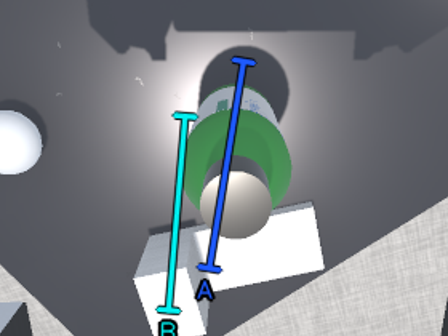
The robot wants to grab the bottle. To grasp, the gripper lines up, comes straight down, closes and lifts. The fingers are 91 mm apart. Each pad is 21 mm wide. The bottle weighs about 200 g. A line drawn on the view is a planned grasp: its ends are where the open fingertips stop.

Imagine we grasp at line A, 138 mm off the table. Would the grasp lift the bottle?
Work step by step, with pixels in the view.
Open fingertips: (209, 268) and (243, 61)
Way in: clear.
The fingers overlap it by 22 mm from their tips.
Width at the pads: 27 mm
Once gripped, the pads press on it head-on.
Weight: about 200 g
Center of mass: (235, 148), 6 mm horizontally from the middle of where it's gripped
The pads can hold that.
Answer: Yes
